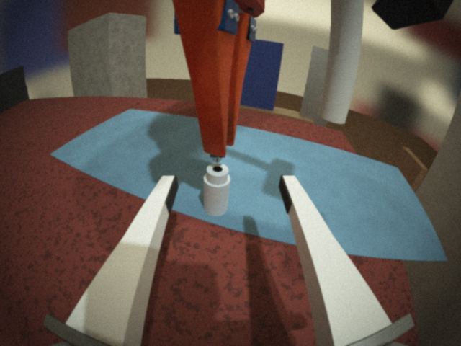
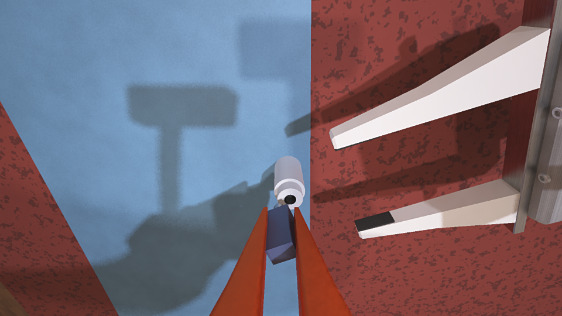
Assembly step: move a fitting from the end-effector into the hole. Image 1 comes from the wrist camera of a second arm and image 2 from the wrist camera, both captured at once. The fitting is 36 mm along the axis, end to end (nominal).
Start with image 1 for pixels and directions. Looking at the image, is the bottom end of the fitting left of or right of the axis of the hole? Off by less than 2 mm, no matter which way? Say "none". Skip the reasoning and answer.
none

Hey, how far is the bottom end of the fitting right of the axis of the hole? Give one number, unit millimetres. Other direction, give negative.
-0.6

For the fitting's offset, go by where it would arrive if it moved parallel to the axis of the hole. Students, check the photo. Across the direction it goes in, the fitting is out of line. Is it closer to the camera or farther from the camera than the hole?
Farther

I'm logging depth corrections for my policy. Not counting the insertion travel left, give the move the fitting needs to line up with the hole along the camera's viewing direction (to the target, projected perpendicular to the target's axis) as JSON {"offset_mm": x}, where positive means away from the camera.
{"offset_mm": -7.4}

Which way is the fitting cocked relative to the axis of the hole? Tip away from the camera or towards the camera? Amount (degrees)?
Hard to tell from this view: somewhere between 7.0 degrees towards and 24.0 degrees away. A closer look or another angle would help.

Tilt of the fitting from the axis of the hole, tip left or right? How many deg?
Hard to tell from this view: somewhere between 14.0 degrees left and 17.0 degrees right. I'd look again from closer, or from another side.
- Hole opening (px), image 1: [217, 169]
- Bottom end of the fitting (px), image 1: [217, 160]
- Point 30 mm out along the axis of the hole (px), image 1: [220, 129]
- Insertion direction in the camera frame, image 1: [-0.08, 0.82, 0.56]
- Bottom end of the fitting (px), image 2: [279, 206]
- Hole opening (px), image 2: [290, 199]
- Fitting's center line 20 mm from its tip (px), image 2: [280, 229]
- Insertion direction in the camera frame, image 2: [-0.01, -0.45, 0.89]
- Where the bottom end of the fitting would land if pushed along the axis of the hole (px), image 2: [279, 204]
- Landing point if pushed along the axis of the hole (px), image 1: [217, 163]

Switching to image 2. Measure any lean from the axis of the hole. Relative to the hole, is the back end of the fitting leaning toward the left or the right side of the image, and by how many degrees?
Toward the right side, 2.3 degrees
